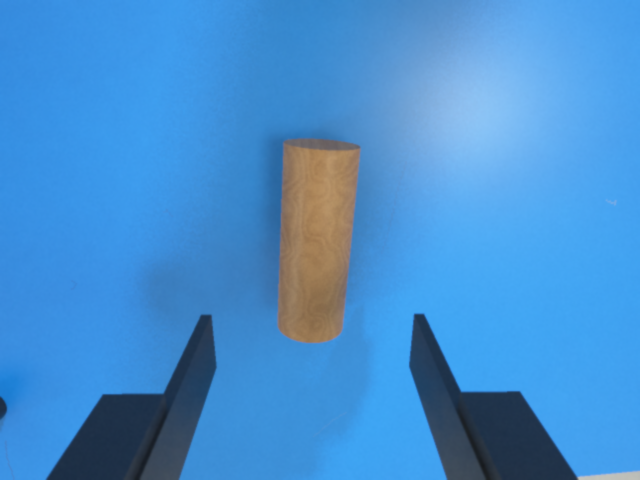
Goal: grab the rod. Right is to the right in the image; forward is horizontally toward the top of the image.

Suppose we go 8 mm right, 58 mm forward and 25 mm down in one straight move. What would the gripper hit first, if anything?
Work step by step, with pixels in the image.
Path of the gripper's tip: (313, 339) to (337, 142)
Height above the table: 54 mm to 29 mm
Nothing is in the way.
Answer: Nothing
